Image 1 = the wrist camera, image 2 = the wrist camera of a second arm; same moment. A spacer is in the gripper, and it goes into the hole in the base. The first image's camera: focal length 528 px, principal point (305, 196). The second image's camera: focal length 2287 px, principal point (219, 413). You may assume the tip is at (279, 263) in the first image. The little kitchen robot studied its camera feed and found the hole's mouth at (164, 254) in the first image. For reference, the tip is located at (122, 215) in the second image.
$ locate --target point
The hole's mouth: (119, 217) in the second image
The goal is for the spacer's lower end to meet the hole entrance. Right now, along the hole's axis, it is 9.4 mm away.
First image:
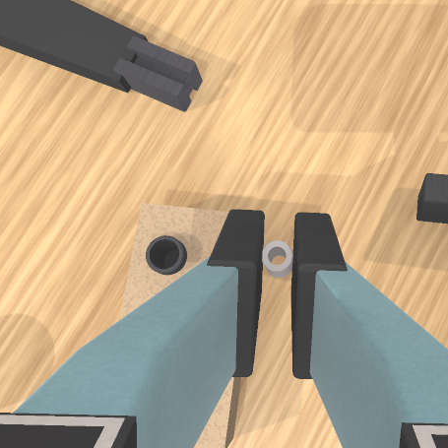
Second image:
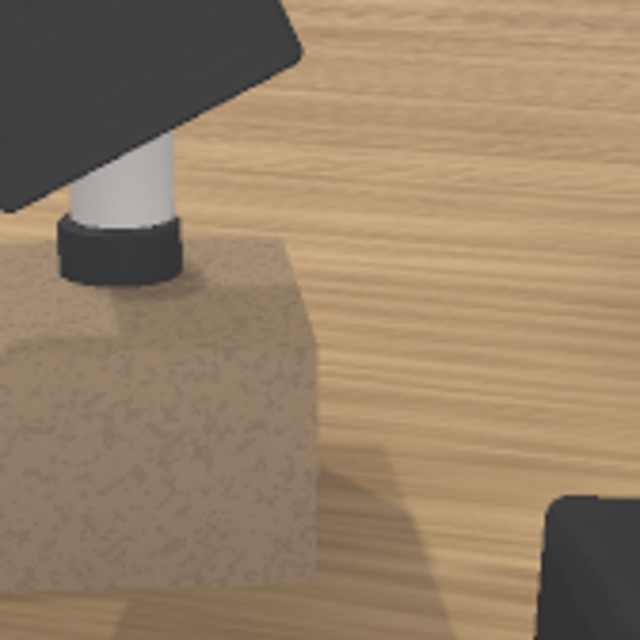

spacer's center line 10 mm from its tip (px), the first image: (278, 259)
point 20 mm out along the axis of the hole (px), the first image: (146, 243)
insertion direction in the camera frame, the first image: [-0.01, 0.25, 0.97]
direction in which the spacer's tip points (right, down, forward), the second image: [0.01, 0.94, 0.33]
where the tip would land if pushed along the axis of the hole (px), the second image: (124, 328)
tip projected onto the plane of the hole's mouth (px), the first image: (280, 267)

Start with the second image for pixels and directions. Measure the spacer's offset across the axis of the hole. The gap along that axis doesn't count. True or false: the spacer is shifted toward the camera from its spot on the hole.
True

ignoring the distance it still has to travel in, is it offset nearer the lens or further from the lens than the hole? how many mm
nearer the lens, 36.9 mm
